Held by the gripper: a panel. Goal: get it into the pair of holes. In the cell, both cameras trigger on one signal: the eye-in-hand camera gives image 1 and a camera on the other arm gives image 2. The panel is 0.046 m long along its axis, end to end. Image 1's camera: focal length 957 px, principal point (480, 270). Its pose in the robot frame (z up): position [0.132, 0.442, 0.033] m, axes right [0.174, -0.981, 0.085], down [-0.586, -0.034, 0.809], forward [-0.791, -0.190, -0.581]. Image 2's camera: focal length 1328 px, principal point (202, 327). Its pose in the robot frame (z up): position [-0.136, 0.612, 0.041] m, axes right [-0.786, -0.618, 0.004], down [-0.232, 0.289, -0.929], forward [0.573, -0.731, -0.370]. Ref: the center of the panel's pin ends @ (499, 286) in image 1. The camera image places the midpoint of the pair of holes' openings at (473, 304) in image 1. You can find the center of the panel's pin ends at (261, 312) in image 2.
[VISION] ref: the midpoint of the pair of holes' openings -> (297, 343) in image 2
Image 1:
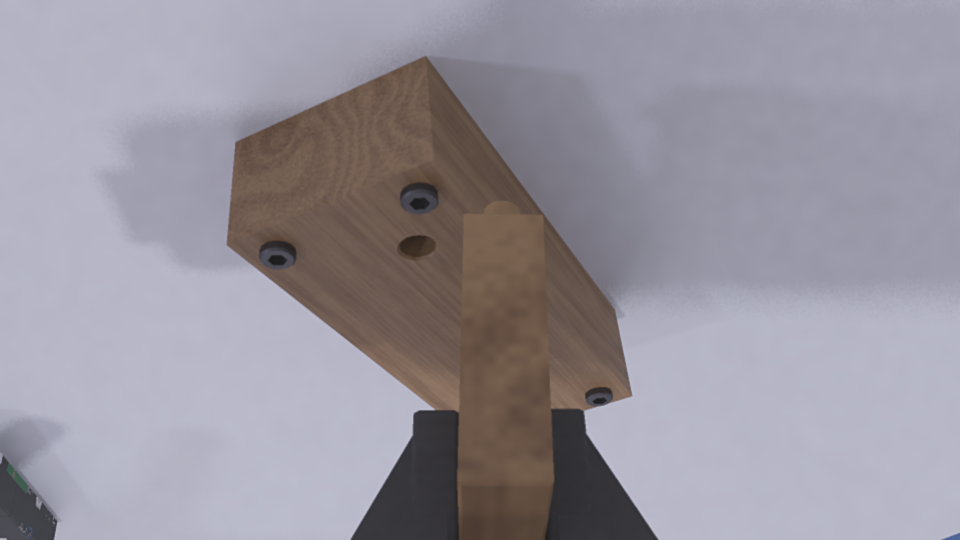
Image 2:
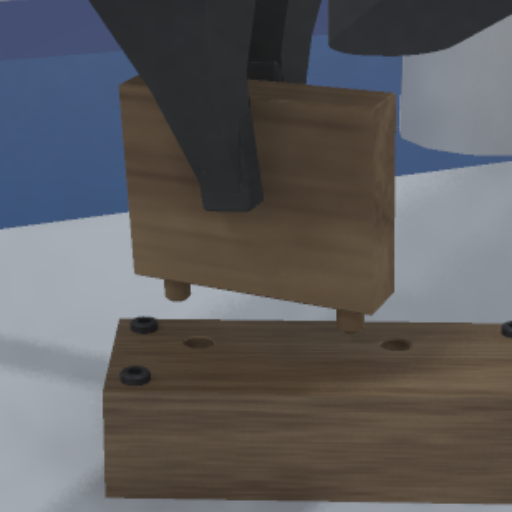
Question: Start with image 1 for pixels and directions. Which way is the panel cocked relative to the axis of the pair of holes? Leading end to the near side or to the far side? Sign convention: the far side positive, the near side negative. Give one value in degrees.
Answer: 1
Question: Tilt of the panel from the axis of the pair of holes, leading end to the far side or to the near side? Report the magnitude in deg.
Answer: 1 deg to the far side
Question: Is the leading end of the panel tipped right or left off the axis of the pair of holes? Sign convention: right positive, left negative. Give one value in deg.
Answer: 5
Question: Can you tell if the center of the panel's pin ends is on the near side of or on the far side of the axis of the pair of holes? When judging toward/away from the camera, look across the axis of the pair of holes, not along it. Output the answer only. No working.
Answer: near side
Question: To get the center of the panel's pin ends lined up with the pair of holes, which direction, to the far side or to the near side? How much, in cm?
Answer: 0.94 cm to the far side
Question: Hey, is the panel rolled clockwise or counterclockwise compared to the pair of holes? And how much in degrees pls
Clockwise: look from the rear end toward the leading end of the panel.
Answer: 27 deg clockwise
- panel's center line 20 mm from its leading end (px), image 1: (499, 394)
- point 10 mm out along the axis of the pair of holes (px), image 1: (478, 354)
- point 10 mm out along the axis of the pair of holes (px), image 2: (298, 295)
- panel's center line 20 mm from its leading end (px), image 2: (258, 219)
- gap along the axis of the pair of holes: 0.32 cm
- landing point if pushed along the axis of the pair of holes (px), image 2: (261, 327)
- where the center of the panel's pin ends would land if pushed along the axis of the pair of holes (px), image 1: (497, 270)
